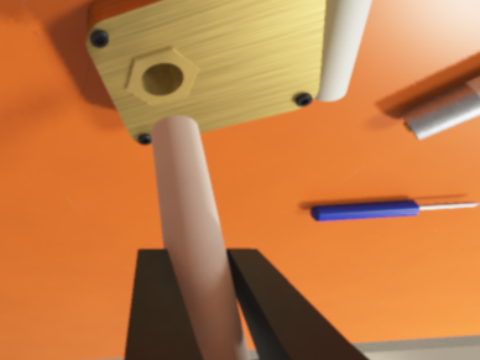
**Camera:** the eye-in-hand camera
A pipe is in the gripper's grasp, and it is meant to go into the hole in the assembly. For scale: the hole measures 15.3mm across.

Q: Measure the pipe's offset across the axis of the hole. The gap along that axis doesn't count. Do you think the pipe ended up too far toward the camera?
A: No
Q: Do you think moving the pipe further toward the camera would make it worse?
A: No
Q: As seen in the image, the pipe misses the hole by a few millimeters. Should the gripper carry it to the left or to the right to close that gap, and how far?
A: To the left, 0.8 mm
